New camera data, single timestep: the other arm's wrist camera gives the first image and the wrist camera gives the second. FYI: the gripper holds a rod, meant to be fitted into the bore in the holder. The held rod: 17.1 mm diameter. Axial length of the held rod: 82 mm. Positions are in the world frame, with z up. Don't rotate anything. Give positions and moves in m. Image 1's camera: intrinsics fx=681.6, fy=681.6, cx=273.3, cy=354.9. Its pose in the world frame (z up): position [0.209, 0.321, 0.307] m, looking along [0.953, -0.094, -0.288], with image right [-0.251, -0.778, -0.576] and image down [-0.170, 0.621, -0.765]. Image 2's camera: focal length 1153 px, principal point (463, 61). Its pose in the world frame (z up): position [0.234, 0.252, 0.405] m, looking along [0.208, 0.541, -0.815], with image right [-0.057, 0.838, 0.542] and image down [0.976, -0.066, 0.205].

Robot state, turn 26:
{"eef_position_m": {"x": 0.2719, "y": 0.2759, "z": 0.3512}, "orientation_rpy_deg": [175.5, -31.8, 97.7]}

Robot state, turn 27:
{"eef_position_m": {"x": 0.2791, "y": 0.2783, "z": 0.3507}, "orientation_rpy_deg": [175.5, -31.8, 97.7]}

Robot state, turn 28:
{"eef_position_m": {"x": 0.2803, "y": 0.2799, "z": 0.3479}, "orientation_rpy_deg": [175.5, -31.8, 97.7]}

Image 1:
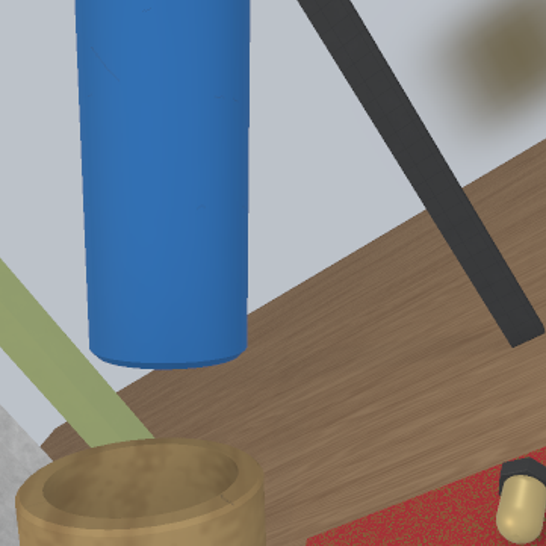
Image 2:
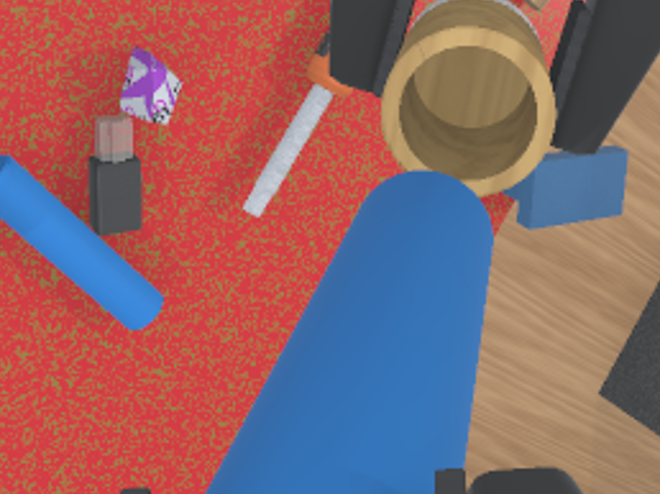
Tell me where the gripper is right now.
{"x": 0.2803, "y": 0.2799, "z": 0.3479}

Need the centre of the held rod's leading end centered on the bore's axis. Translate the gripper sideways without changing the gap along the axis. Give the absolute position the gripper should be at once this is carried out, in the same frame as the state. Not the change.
{"x": 0.2666, "y": 0.2838, "z": 0.3502}

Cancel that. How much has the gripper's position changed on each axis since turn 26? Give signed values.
{"x": 0.0084, "y": 0.0040, "z": -0.0033}
